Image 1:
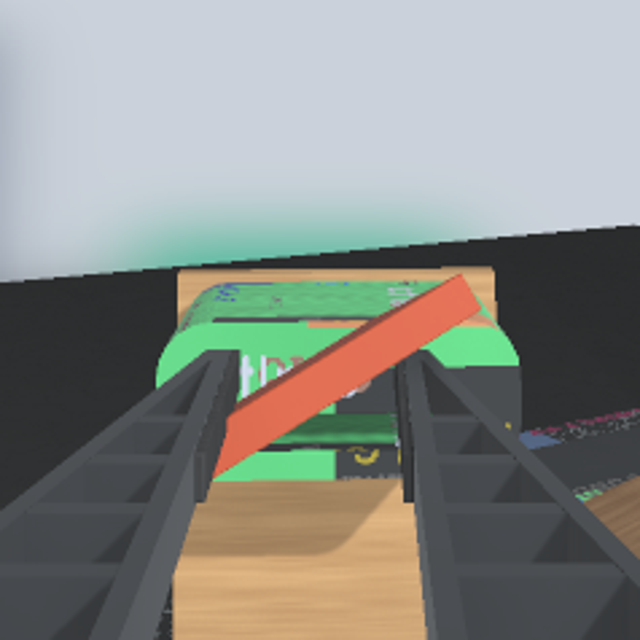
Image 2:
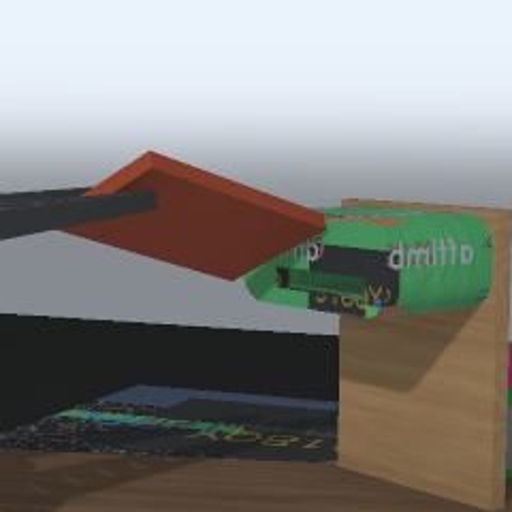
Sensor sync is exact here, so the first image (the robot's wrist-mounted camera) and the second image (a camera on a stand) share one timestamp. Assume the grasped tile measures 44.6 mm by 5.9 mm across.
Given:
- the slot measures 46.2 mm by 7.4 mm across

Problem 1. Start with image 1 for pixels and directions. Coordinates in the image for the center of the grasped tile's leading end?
(288, 388)
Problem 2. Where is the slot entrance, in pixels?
(362, 432)
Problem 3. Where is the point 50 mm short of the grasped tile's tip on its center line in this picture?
(316, 379)
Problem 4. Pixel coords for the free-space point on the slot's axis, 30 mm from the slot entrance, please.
(367, 483)
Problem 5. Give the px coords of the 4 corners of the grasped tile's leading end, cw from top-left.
(183, 434), (373, 318), (387, 343), (197, 462)
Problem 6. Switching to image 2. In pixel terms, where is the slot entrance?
(319, 283)
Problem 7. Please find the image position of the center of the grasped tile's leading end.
(277, 248)
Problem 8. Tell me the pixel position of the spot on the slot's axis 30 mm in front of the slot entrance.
(248, 289)
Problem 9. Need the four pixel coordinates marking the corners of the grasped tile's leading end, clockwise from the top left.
(230, 266), (324, 214), (327, 229), (232, 281)
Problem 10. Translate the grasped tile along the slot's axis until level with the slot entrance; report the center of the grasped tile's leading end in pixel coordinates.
(290, 247)
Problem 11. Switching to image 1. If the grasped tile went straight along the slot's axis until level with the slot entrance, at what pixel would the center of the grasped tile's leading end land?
(289, 380)
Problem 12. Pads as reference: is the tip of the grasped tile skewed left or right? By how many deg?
left, 9°
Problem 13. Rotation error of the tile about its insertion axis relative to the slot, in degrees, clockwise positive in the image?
-29
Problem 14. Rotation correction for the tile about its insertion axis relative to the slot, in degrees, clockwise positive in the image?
+29
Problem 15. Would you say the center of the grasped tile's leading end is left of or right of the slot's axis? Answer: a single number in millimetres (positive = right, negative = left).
-15.3
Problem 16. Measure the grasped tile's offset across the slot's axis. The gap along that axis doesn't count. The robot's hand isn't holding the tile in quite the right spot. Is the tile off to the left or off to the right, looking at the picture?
It's off to the left.
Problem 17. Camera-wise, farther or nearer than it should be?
Nearer
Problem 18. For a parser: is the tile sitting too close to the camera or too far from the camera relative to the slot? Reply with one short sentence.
It is too close to the camera.
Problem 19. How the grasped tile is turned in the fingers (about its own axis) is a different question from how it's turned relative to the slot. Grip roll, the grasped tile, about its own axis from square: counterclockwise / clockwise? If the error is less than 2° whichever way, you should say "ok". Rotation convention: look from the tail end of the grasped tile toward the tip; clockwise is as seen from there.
counterclockwise
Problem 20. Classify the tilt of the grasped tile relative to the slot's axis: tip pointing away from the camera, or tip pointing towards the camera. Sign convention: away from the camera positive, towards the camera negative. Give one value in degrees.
16
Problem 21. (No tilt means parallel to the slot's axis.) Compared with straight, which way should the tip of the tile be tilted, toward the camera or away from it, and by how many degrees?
Toward the camera, 16°
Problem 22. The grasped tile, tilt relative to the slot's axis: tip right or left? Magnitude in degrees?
left, 7°
